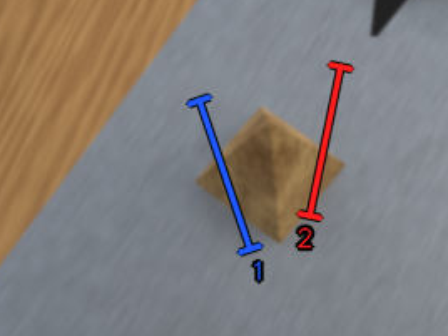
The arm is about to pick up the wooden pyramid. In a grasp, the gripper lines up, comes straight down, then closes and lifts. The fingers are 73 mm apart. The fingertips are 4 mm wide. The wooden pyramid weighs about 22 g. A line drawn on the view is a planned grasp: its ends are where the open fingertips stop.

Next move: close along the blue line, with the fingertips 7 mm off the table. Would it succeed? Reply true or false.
false
